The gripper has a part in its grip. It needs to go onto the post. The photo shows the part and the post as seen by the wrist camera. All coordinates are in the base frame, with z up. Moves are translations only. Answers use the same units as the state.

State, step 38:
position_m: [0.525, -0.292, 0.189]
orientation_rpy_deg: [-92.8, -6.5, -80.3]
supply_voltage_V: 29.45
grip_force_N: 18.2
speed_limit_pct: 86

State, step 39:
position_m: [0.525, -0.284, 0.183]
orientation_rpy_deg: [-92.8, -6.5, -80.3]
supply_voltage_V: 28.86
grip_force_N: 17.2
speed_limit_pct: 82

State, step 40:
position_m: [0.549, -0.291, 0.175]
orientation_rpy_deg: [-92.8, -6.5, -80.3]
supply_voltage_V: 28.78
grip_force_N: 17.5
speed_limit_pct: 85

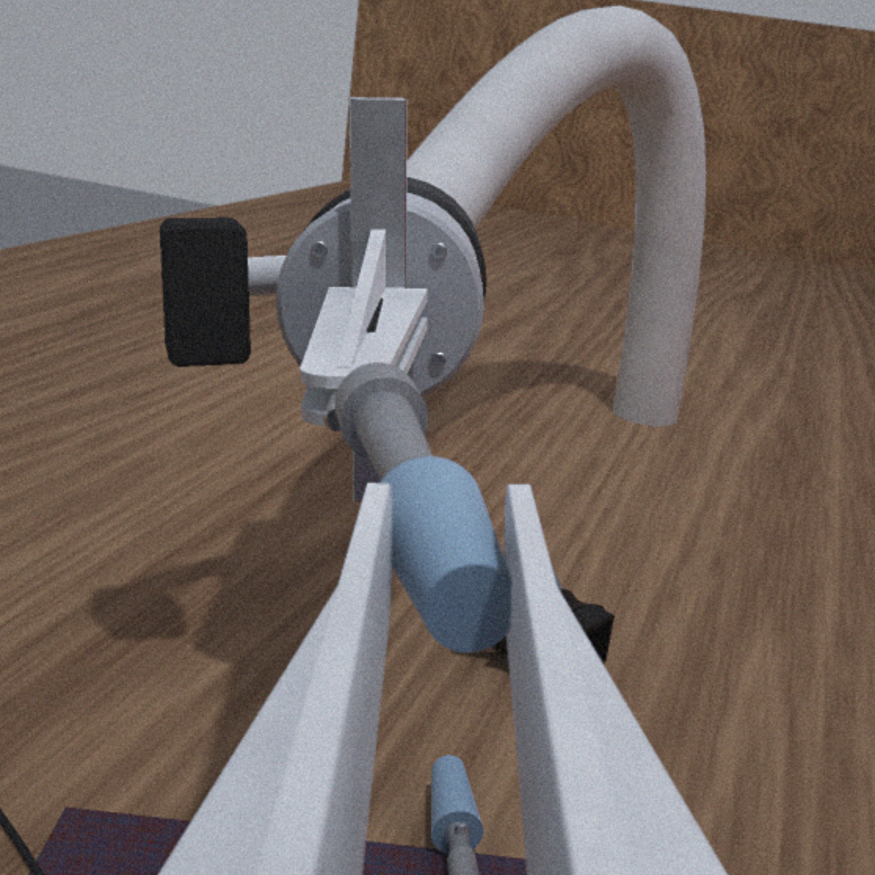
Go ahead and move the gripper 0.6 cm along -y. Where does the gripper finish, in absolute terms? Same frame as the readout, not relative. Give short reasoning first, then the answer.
Now at [0.549, -0.291, 0.175]
Move by [0.000, -0.006, 0.000]
x: 0.549 + 0.000 = 0.549
y: -0.291 - 0.006 = -0.297
z: 0.175 + 0.000 = 0.175
Final answer: [0.549, -0.297, 0.175]
